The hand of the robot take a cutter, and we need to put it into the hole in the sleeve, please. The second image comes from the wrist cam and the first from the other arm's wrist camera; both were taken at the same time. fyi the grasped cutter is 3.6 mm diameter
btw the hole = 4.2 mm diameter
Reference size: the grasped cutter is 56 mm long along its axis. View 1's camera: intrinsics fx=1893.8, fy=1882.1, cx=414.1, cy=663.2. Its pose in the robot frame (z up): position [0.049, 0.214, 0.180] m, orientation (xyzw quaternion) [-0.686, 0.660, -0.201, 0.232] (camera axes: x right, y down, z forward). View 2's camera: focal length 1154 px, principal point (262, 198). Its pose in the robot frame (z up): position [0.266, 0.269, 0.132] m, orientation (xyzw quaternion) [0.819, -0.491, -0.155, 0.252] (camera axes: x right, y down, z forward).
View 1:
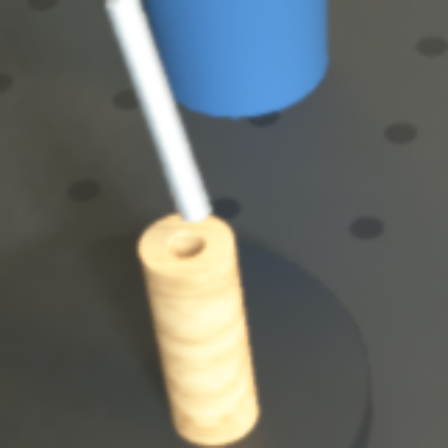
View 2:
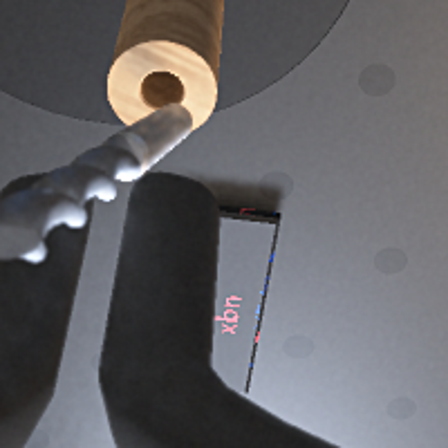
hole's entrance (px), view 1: (186, 244)
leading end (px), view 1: (197, 217)
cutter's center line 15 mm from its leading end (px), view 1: (152, 88)
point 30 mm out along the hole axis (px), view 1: (148, 19)
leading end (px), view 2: (174, 121)
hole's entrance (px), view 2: (162, 90)
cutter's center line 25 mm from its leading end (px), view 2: (124, 156)
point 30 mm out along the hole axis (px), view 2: (131, 283)
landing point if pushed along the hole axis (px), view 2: (177, 99)
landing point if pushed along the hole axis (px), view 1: (201, 246)
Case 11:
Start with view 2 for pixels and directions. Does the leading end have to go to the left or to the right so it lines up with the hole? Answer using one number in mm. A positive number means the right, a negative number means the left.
-1.6
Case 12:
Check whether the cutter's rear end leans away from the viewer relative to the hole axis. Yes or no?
no
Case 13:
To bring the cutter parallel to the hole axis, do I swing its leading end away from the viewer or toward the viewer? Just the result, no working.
toward
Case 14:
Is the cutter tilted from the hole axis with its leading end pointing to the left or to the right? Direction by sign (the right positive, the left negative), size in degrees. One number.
+8
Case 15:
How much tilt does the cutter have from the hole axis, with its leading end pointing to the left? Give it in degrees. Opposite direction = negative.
-8
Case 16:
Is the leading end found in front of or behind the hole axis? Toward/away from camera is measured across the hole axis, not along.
behind
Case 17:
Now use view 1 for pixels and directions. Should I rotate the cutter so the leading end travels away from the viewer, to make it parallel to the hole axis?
yes
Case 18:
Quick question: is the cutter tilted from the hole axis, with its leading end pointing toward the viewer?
yes
